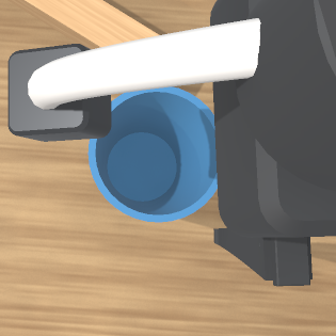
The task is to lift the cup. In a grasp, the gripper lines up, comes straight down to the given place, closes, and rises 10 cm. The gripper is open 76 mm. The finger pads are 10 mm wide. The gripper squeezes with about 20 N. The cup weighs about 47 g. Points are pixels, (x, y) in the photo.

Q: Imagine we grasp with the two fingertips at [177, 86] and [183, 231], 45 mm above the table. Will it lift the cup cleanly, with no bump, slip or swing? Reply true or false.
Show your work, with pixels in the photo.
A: Way in: clear.
The fingers overlap it by 32 mm from their tips.
Width at the pads: 62 mm
Once gripped, the pads press on it about 20° from head-on.
Weight: about 47 g
Center of mass: [148, 161], 16 mm horizontally from the middle of where it's gripped
The pads can hold that.
Answer: true
